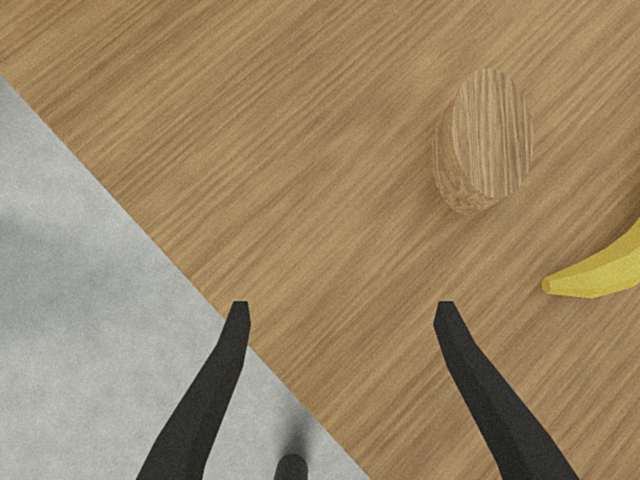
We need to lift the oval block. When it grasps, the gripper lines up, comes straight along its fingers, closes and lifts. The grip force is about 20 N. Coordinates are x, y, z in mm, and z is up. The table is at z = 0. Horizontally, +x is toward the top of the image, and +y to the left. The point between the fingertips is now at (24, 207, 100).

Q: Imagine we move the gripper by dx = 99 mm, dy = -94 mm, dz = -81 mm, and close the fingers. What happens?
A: It's held firmly, and lifts cleanly.
